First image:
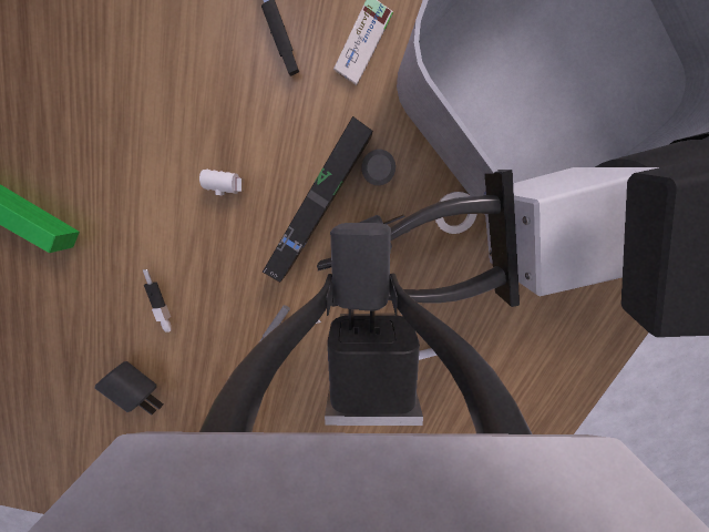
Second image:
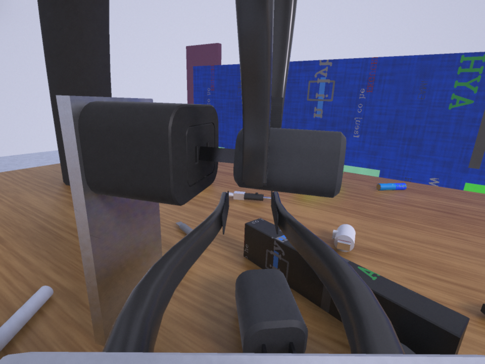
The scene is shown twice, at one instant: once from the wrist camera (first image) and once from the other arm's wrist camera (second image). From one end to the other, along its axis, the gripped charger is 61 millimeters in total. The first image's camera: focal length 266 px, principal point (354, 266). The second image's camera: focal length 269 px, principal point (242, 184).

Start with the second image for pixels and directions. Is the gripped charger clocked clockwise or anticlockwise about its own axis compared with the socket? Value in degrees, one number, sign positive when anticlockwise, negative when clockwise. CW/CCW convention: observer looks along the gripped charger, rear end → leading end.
-13
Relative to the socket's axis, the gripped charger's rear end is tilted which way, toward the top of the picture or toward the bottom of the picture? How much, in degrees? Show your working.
Leading end at (205, 153)
50 mm back along its center line: (312, 163)
If it were straight, that would be at (312, 163)
The difference has a component of 0.0 px toward the bottom of the picture
At about 2.32 px/mm, that's 0.0 / 2.32 = 0.0 mm
Its rear end leans asin(0.0 / 50) = 0° that way
Answer: 0°
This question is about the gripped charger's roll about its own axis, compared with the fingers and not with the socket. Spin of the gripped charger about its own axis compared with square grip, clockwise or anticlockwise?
Clockwise
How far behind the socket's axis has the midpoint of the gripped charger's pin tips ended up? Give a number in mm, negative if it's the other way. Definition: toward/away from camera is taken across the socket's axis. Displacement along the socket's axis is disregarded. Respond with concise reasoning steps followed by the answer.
The second image: leading end at (205, 153), socket at (202, 152)
The first image: leading end at (361, 329), socket at (366, 330)
Let g be the gap along the axis, d the offset away from the second image's camera, and s the offset downward in the second image
s ≈ 0.5 mm
In the second image it looks 1.3 mm out along the axis: 0.92 g + 0.39 d = 1.3
In the first image it looks -2.9 mm across the axis (right is positive): -0.98 d + 0.18 s = -2.9
Solving: g = 0.1 mm, d = 3.1 mm
Answer: 3.1
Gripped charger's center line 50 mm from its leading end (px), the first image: (361, 247)
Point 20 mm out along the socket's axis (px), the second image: (243, 156)
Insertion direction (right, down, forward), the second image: [-0.96, -0.11, 0.24]
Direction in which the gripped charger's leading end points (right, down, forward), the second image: [-0.96, -0.11, 0.24]
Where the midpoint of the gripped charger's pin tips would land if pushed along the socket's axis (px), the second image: (204, 153)
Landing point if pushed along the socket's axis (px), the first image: (361, 329)
